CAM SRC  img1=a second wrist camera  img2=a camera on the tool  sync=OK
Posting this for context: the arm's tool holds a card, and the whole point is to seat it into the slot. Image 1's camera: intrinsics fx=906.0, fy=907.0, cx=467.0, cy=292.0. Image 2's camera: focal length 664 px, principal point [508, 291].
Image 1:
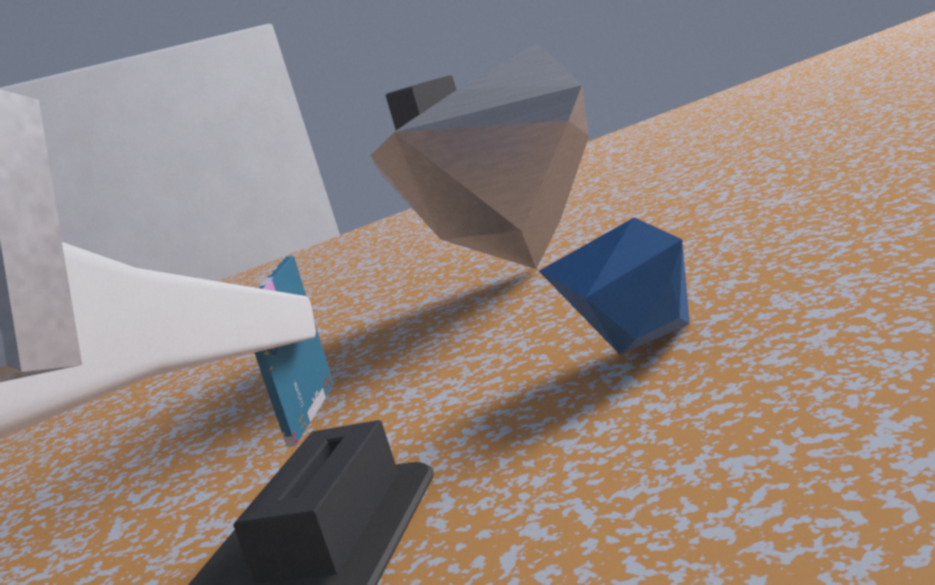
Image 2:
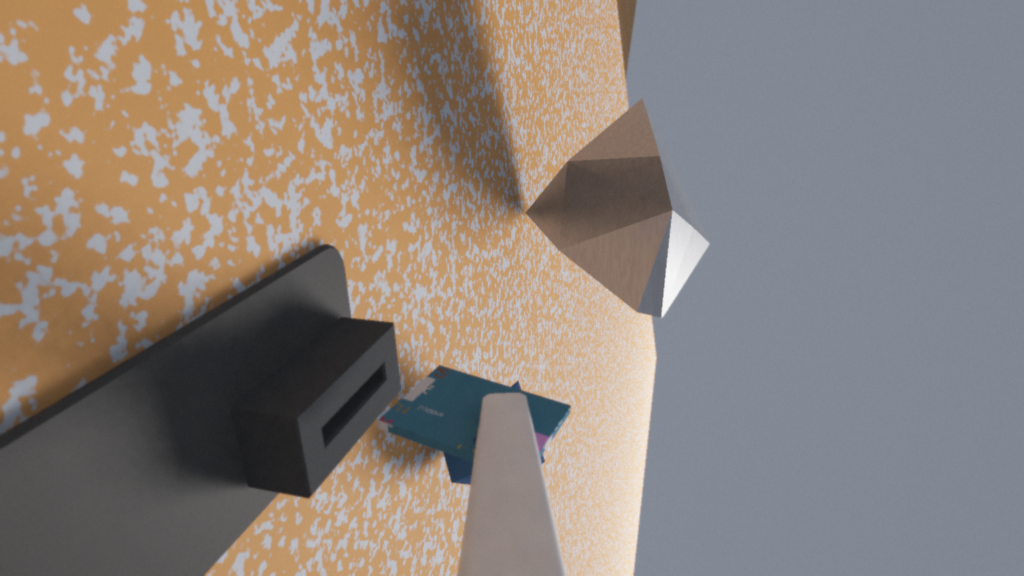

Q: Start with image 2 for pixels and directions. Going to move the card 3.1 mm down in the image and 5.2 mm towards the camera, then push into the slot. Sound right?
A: Not yet. Swing the card's back end 9° up in the image and 4° away from the camera, pivoting on its leading end. Then make that move, and slide it straight in.
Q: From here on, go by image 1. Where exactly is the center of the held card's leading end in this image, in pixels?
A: [311, 414]
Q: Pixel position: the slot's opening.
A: [312, 466]
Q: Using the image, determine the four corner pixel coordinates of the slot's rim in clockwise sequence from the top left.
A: [327, 440], [341, 437], [296, 496], [279, 499]
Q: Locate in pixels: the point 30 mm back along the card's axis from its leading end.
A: [270, 288]
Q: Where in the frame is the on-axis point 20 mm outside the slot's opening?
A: [282, 380]
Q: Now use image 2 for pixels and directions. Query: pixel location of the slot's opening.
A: [357, 401]
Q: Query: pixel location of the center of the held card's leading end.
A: [410, 394]
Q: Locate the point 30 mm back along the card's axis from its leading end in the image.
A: [540, 437]
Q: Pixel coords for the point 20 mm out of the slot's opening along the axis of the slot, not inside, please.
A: [446, 414]
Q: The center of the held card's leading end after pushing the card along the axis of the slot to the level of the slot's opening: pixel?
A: [370, 388]
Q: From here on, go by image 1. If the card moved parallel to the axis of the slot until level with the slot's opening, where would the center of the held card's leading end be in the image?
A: [325, 452]
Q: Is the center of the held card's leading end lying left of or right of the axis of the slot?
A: Right
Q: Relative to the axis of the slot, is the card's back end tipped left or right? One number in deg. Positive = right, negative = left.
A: 1
